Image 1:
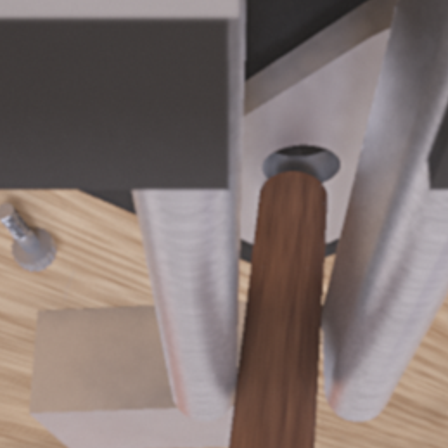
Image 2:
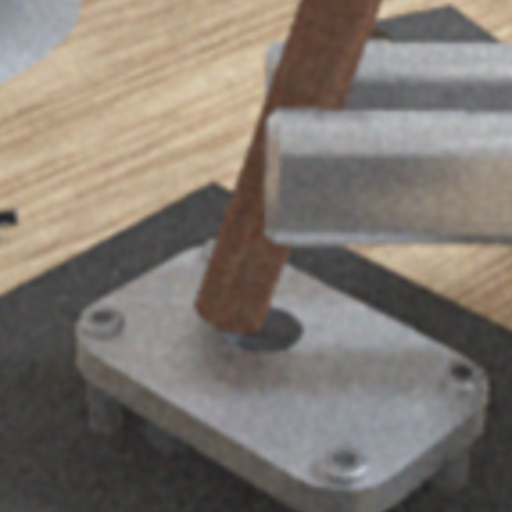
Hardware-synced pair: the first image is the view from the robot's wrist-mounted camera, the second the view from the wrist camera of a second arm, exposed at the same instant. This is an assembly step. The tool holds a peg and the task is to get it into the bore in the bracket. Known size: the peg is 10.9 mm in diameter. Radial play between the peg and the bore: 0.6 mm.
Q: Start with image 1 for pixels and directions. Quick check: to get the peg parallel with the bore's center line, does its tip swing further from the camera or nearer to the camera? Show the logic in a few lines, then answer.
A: If it were straight, the peg would be seen about 60° from end-on
It's seen about 43° from end-on
Its tail end leans 60 - 43 = 17° nearer to the camera, so its tip points further from the camera
=> Nearer
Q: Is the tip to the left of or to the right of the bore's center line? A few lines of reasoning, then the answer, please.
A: Tip at (293, 194), bore at (301, 167)
Gap along the axis ≈ 1.6 mm
Pushed straight in, it lands at (293, 186)
Its miss has a component of 8.4 px to the left
Scale that way ≈ 6.43 px/mm
Offset = 8.4 / 6.43 = 1.3 mm
=> Left
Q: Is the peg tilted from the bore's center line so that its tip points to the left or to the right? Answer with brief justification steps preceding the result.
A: Tip at (293, 194)
30 mm back along its center line: (280, 343)
If it were straight, that would be at (298, 373)
The difference has a component of 16.3 px to the left
At about 7.03 px/mm, that's 16.3 / 7.03 = 2.3 mm
Its tail end leans asin(2.3 / 30) = 4° that way, so its tip points to the right
=> Right
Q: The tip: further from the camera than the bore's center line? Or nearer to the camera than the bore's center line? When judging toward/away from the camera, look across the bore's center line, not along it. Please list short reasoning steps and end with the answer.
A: Image 1: tip at (293, 194), bore at (301, 167)
Image 2: tip at (226, 317), bore at (263, 329)
Let g be the gap along the axis, d the offset away from image 1's camera, and s the offset to the right in image 1
s ≈ -1.3 mm
In image 1 it looks 4.3 mm out along the axis: 0.85 g + 0.53 d = 4.3
In image 2 it looks -5.6 mm across the axis (right is positive): -0.99 d + 0.13 s = -5.6
Solving: g = 1.6 mm, d = 5.5 mm
=> Further
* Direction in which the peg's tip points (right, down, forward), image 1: [0.10, -0.79, 0.60]
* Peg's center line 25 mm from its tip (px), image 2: (278, 173)
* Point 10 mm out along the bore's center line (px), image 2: (265, 274)
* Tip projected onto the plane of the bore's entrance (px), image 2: (226, 325)
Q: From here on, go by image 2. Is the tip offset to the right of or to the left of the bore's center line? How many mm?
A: 5.6 mm left
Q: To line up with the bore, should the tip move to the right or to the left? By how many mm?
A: 5.6 mm right
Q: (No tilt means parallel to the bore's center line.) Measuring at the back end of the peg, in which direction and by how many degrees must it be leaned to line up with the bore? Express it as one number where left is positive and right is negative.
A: +17°
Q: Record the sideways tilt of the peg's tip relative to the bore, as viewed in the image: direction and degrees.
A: Left, 17°
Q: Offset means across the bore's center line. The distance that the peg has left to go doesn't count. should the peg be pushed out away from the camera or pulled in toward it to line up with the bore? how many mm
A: pulled in toward the camera, 0.7 mm
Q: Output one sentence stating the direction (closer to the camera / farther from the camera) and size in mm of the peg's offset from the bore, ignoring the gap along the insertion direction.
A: The peg is 0.7 mm farther from the camera.
